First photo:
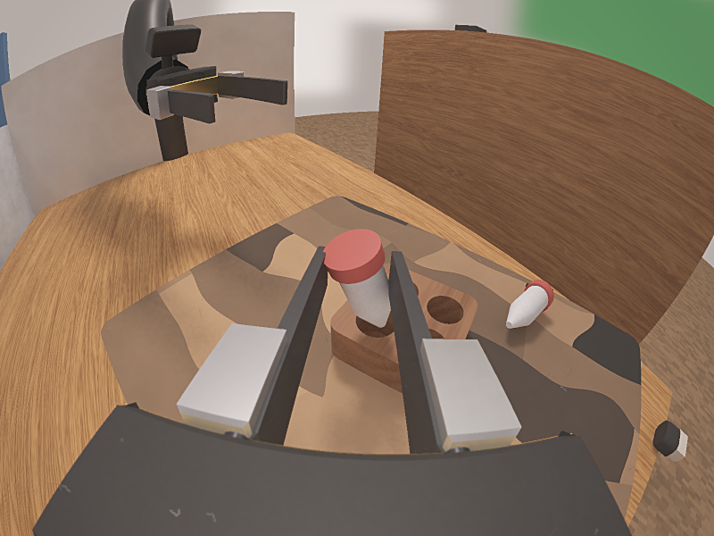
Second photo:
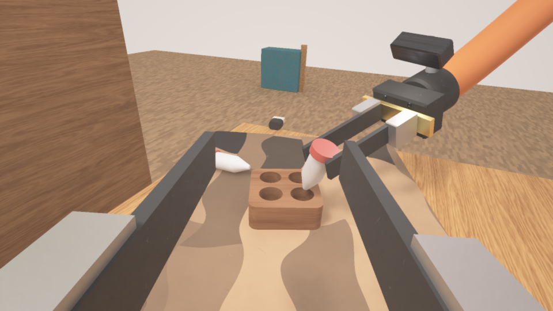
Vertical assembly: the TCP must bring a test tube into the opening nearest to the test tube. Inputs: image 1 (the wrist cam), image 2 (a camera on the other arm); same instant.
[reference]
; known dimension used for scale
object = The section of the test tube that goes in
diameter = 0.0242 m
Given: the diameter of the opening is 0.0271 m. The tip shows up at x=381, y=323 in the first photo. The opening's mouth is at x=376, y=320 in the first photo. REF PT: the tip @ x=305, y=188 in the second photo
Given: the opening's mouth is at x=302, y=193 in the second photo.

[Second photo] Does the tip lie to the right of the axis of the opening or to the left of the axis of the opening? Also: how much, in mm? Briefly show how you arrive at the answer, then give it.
Tip at x=305, y=188, opening at x=302, y=193
Gap along the axis ≈ 4.5 mm
Pushed straight in, it lands at x=304, y=191
Its miss has a component of 2.6 px to the right
Scale that way ≈ 0.88 px/mm
Offset = 2.6 / 0.88 = 3.0 mm
Answer: right, 3.0 mm

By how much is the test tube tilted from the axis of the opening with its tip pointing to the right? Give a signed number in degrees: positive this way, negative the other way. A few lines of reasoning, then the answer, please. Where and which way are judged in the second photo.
Tip at x=305, y=188
50 mm back along its center line: x=321, y=156
If it were straight, that would be at x=308, y=148
The difference has a component of 12.9 px to the right
At about 0.96 px/mm, that's 12.9 / 0.96 = 13.4 mm
Its top leans asin(13.4 / 50) = 16° that way, so its tip points to the left
Answer: -16

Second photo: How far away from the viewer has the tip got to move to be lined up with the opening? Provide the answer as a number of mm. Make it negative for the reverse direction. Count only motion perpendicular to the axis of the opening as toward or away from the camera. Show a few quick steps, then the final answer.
The second photo: tip at x=305, y=188, opening at x=302, y=193
The first photo: tip at x=381, y=323, opening at x=376, y=320
Let g be the gap along the axis, d the offset away from the second photo's camera, and s the offset to the right in the second photo
s ≈ 2.9 mm
In the second photo it looks 6.8 mm out along the axis: 0.83 g + 0.56 d = 6.8
In the first photo it looks -1.1 mm out along the axis: 0.65 g - 0.4 d - 0.64 s = -1.1
Solving: g = 4.5 mm, d = 5.4 mm
Answer: -5.4

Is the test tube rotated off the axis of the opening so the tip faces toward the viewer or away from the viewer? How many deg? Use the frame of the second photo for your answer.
away, 12 degrees

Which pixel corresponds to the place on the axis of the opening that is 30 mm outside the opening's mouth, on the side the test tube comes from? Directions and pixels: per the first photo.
x=381, y=286

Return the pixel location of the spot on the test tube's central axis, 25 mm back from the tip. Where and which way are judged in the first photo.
x=371, y=298

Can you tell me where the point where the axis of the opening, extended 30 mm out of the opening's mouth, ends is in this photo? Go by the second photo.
x=304, y=171

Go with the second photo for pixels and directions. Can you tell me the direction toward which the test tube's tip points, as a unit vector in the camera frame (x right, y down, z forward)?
[-0.27, 0.72, 0.64]

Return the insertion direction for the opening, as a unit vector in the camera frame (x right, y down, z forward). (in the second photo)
[-0.03, 0.89, 0.46]

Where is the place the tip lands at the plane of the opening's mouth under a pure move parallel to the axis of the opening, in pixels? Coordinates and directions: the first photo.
x=380, y=327

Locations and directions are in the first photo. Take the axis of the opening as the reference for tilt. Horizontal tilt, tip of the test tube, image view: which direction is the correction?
Left

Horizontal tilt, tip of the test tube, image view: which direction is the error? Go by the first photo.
Right
